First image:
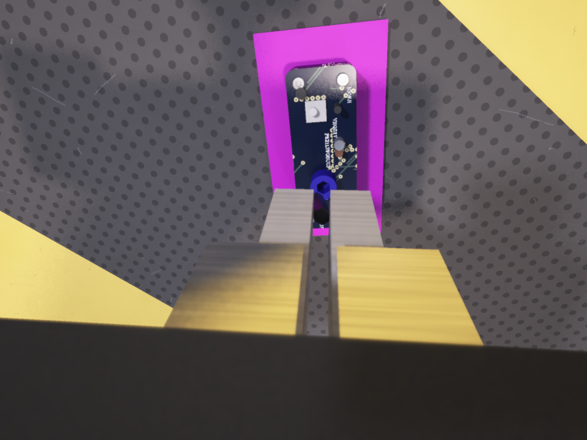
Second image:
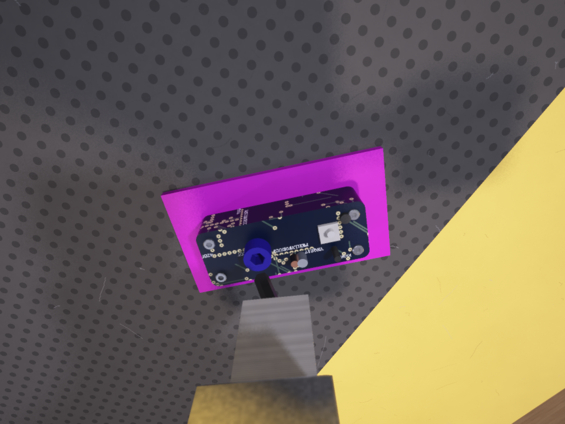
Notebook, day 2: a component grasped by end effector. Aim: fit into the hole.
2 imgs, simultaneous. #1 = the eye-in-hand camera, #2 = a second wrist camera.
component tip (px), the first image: [316, 198]
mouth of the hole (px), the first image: [323, 187]
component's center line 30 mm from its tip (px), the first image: [321, 213]
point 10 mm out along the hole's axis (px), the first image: [323, 196]
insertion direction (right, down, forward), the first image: [0.09, -0.48, 0.87]
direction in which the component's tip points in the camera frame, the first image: [0.01, -0.24, 0.97]
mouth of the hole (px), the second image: [257, 259]
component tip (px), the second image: [261, 277]
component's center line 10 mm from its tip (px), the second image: [268, 295]
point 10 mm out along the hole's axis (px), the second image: [257, 273]
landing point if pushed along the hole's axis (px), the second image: [261, 253]
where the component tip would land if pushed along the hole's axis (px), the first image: [317, 183]
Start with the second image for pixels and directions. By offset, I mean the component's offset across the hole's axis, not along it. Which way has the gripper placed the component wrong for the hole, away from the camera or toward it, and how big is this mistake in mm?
Toward the camera, 3.1 mm.
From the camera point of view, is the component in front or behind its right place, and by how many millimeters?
In front, 3.1 mm
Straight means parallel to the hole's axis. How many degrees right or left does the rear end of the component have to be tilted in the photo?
15.3° left.
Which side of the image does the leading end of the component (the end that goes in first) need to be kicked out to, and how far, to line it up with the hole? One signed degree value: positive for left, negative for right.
-15.3°
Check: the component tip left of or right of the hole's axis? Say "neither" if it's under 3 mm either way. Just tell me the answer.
neither
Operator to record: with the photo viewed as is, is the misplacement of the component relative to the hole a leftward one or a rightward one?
Rightward
